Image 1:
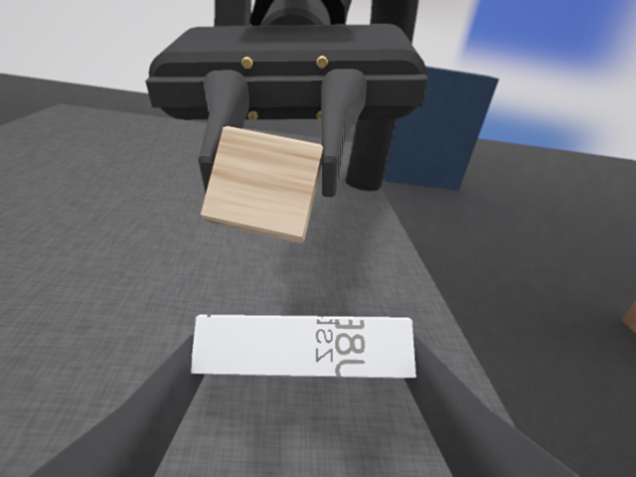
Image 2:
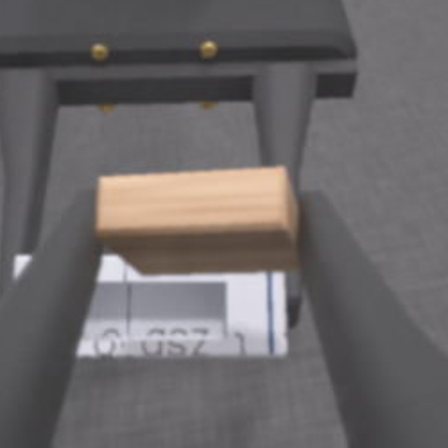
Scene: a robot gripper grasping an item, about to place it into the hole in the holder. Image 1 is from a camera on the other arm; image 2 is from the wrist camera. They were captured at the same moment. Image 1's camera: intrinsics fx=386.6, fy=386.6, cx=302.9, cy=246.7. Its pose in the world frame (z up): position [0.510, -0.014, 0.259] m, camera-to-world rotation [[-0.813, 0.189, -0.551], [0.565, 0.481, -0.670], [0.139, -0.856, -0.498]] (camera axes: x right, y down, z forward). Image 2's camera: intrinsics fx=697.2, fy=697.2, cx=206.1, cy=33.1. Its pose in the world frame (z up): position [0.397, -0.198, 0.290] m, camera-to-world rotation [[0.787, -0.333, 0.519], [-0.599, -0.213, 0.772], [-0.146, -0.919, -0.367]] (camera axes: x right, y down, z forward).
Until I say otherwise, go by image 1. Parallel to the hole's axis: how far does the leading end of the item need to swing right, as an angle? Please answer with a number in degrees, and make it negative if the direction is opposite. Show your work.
Leading end at (253, 231)
20 mm back along its center line: (268, 169)
If it were straight, that would be at (257, 174)
The difference has a component of 11.9 px right
At about 3.15 px/mm, that's 11.9 / 3.15 = 3.8 mm
Its back end leans asin(3.8 / 20) = 11° that way, so its leading end points left
So: +11

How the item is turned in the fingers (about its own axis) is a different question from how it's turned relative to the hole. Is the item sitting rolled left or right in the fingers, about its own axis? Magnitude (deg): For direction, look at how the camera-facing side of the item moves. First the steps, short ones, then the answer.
Across its leading end, its midline runs from (208, 221) to (299, 241)
Square in the fingers, that would run from (207, 221) to (299, 241)
So it's rolled about 1° left
So: Left, 1°

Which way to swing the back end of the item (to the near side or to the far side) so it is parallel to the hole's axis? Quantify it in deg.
Far side, 14°

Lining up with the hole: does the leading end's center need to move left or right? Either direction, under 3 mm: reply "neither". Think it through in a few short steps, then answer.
Leading end at (253, 231), hole at (301, 322)
Gap along the axis ≈ 25.8 mm
Pushed straight in, it lands at (247, 315)
Its miss has a component of 53.7 px left
Scale that way ≈ 3.34 px/mm
Offset = 53.7 / 3.34 = 16.1 mm
So: Right

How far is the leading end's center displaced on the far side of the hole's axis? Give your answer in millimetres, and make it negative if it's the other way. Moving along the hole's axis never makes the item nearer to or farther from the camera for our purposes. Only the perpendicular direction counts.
-10.5

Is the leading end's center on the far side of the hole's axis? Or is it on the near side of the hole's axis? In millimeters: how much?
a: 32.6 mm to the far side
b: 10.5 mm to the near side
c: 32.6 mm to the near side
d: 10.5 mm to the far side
b
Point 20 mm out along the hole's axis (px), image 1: (302, 261)
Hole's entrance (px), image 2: (152, 310)
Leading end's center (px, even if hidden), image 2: (222, 249)
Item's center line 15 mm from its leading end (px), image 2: (206, 227)
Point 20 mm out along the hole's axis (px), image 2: (146, 315)
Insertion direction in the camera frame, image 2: [-0.01, 0.33, 0.95]
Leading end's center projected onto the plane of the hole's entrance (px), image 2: (218, 253)
